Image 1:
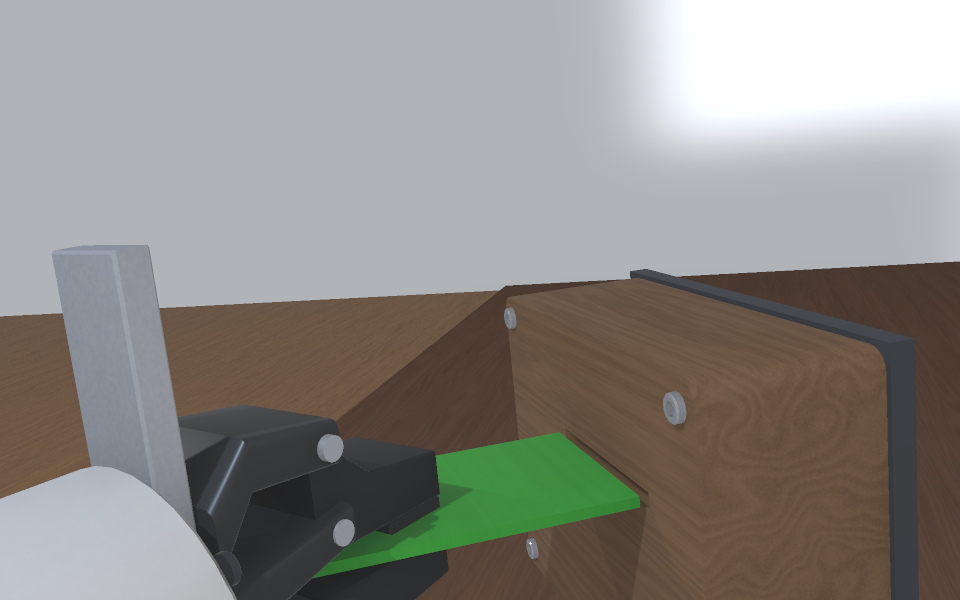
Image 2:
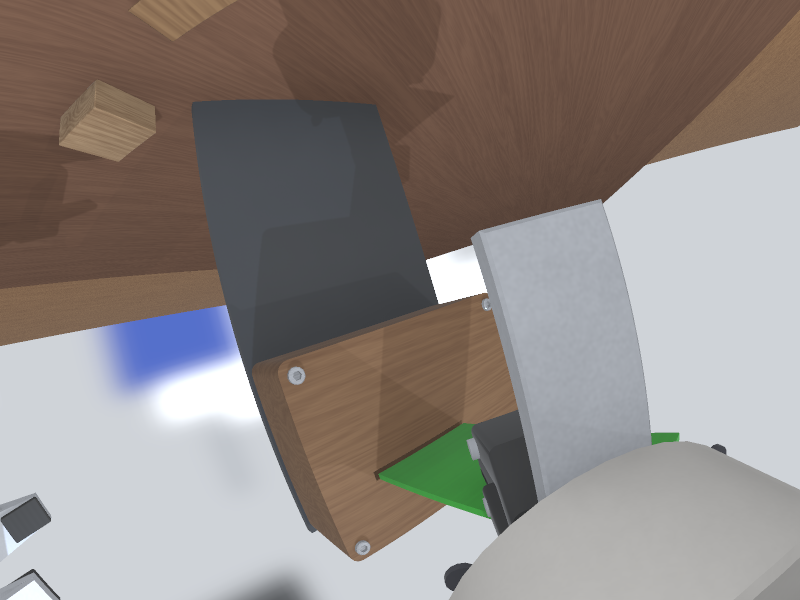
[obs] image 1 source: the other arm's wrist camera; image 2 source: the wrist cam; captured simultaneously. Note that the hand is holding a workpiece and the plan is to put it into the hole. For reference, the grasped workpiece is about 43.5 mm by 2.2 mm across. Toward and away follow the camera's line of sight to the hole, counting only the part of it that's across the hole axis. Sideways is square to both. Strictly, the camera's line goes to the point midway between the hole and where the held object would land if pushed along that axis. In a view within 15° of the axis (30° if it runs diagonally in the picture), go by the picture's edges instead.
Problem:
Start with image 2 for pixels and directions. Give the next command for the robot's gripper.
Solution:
It's lined up and straight, so slide it straight in.
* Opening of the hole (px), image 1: [602, 464]
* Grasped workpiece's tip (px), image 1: [596, 465]
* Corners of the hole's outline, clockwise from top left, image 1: [564, 428], [647, 493], [649, 510], [565, 442]
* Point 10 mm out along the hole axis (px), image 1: [558, 473]
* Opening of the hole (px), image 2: [422, 449]
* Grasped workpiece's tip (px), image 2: [425, 449]
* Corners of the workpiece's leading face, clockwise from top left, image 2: [378, 473], [463, 422], [464, 427], [380, 479]
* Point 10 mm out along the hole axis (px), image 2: [440, 452]
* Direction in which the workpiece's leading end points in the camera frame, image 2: [-0.57, 0.17, 0.80]
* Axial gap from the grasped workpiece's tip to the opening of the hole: 1.3 mm
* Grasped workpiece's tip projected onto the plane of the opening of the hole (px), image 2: [422, 449]
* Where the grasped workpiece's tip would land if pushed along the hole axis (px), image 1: [602, 464]
